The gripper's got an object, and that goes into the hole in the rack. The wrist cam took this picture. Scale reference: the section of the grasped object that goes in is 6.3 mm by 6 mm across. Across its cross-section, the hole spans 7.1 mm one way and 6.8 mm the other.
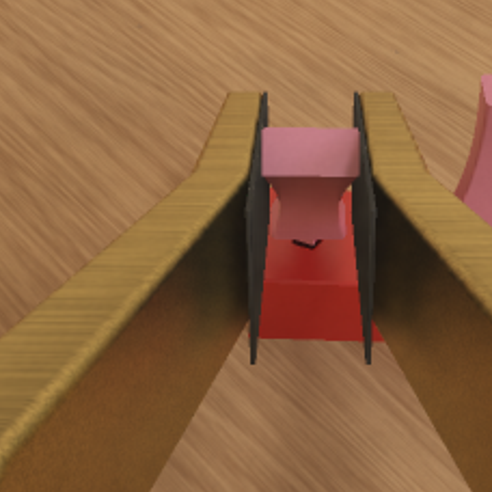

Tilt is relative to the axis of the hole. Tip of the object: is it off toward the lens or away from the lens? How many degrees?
Away from the lens, 22°
